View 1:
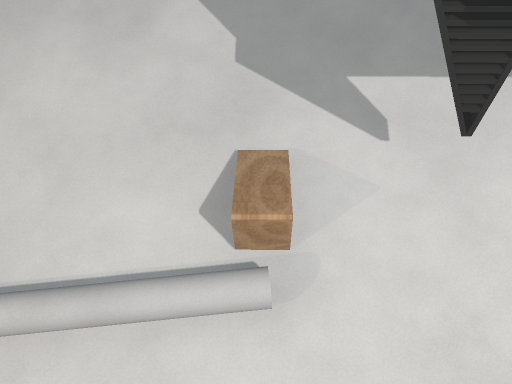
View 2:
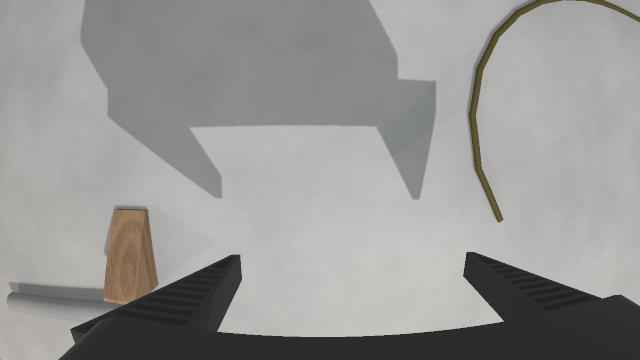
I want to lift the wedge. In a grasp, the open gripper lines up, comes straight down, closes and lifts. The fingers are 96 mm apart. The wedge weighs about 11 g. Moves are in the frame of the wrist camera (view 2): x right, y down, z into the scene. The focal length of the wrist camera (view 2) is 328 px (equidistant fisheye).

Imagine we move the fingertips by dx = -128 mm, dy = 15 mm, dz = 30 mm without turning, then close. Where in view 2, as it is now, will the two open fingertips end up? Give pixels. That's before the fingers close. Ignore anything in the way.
(67, 261) and (198, 277)

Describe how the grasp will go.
It's held firmly, and lifts cleanly.

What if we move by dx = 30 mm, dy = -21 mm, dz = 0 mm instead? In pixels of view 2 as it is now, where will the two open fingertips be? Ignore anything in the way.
(313, 218) and (522, 214)

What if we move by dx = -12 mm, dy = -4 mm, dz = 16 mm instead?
(224, 249) and (429, 250)

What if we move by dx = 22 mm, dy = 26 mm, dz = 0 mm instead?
(295, 326) and (500, 312)

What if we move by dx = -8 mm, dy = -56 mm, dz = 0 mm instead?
(220, 131) and (449, 133)

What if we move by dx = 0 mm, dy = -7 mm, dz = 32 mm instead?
(255, 238) and (440, 237)

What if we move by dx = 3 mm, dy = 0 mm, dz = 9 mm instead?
(253, 262) and (463, 259)
